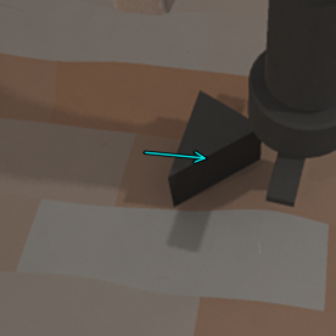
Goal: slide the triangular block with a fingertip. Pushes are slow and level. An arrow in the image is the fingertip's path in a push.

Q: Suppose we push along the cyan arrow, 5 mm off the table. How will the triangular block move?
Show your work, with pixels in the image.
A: The push goes from (145, 152) to (204, 158).
In the image, it goes mostly right.
The center of mass is at (211, 147). Projected to the push's height, it's at (212, 158).
The push's line passes through the center of mass.
Pushing right, through the center of mass, slides it with almost no turn.
Answer: It slides along with almost no turn.
